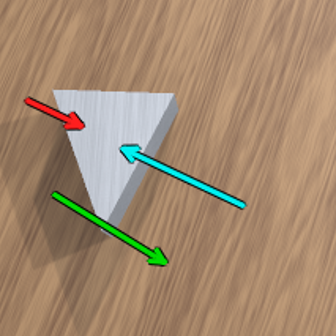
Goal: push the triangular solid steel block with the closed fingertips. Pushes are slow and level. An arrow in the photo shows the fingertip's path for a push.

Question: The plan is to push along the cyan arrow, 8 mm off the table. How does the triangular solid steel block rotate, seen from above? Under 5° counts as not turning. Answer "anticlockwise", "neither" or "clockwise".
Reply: neither
